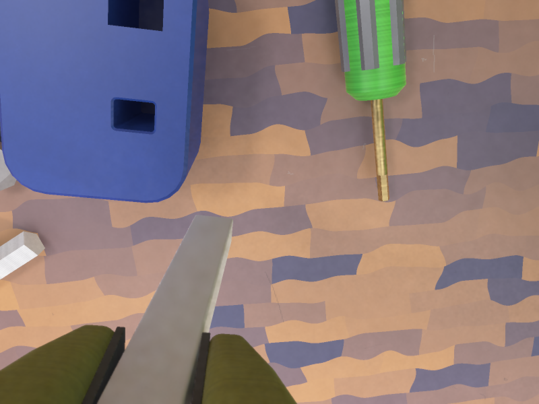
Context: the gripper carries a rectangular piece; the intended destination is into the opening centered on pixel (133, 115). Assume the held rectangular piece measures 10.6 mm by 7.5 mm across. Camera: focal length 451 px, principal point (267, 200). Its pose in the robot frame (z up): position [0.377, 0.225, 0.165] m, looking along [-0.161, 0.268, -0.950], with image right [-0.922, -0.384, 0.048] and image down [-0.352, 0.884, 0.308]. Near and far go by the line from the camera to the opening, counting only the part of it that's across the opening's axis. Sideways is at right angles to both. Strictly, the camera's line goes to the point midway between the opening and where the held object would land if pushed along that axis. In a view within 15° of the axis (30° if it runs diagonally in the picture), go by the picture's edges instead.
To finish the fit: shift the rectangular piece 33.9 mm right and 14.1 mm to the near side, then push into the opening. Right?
Not yet. That move goes the wrong way. Tilt the rectangular piece's tail end 3.5 degrees right, pivoting on its tip. Shift the rectangular piece 33.9 mm left and 14.1 mm to the near side. Then slide it straight in.
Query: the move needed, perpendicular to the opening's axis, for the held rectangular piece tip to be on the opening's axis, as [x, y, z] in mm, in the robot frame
[30.8, -19.9, 0.0]
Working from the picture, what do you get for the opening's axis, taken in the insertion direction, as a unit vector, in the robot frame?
[0.00, 0.00, -1.00]
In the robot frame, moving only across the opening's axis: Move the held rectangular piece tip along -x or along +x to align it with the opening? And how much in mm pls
+x, 30.8 mm
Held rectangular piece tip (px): (213, 229)
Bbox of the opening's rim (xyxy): [112, 99, 154, 132]
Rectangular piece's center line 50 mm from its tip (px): (173, 334)
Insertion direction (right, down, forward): [-0.05, -0.31, 0.95]
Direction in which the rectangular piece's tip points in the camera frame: [0.02, -0.30, 0.95]
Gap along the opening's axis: 7.9 mm
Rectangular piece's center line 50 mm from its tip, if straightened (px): (193, 336)
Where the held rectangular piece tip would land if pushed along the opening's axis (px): (214, 219)
